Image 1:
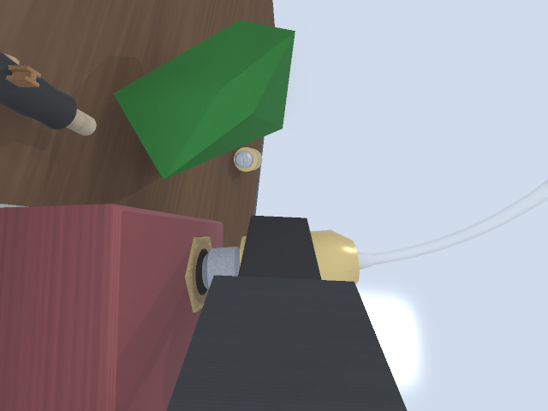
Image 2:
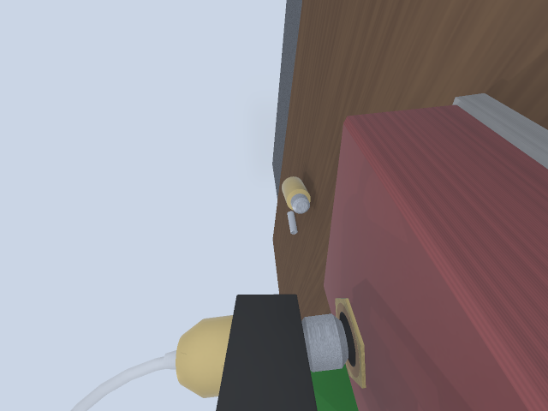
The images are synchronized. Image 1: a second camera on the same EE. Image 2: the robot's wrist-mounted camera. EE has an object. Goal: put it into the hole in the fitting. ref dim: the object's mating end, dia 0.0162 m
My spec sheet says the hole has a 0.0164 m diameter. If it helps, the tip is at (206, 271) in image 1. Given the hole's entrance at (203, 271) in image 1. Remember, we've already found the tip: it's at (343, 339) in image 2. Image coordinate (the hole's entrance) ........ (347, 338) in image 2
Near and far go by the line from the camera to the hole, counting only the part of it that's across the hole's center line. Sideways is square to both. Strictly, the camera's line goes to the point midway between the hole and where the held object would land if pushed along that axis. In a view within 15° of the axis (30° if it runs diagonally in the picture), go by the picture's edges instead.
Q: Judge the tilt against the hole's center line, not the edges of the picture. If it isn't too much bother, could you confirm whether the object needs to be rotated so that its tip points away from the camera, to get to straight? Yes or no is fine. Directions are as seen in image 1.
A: Yes

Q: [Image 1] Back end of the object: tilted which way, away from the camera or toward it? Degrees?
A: Away from the camera, 2°

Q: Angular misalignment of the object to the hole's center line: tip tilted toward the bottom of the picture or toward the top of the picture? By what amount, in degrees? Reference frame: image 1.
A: Down, 3°

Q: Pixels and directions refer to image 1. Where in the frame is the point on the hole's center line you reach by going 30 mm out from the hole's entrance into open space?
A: (286, 270)

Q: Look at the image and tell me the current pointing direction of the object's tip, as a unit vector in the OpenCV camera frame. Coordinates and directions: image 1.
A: [-1.00, 0.08, 0.04]

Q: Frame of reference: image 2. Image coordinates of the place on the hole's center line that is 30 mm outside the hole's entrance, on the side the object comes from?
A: (255, 351)

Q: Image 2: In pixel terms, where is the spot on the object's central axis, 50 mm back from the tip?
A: (191, 357)

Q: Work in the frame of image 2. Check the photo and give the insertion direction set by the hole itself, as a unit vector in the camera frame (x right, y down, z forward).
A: [0.99, -0.12, 0.05]

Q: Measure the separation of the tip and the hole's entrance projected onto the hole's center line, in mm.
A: 1.2 mm

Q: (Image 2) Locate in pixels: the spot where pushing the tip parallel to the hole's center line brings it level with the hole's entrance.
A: (347, 338)

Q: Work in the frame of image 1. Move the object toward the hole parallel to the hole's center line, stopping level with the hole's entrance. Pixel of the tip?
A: (203, 271)

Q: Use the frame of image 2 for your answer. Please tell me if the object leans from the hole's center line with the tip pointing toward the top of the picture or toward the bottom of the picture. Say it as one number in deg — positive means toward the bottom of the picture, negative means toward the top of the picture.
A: 1

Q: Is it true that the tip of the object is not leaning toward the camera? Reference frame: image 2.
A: No

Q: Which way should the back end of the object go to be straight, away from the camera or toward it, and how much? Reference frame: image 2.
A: Toward the camera, 4 degrees.
